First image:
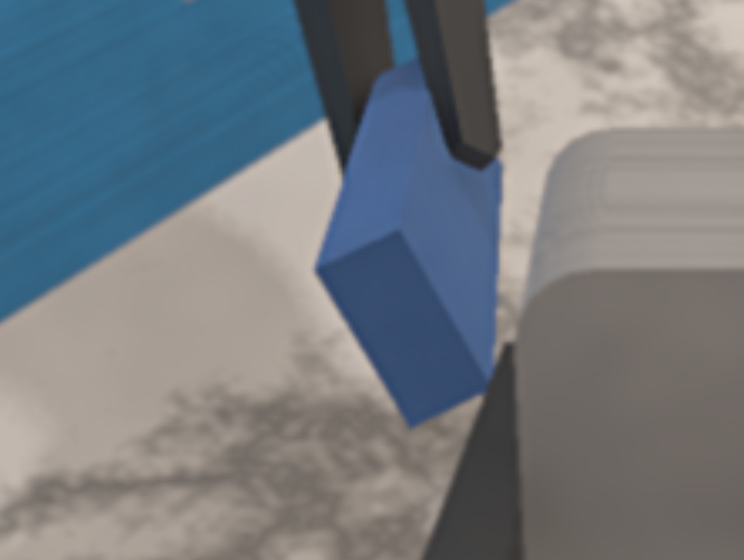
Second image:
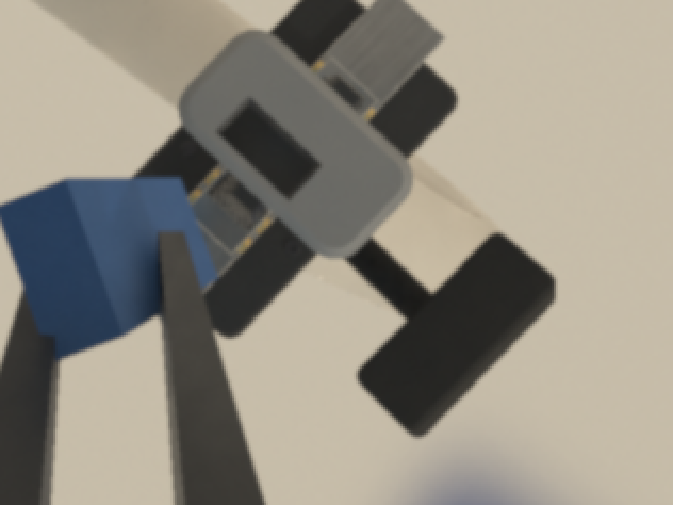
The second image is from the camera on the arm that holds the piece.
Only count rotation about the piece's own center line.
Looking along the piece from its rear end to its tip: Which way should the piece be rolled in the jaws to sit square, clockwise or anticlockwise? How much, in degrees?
clockwise, 21 degrees
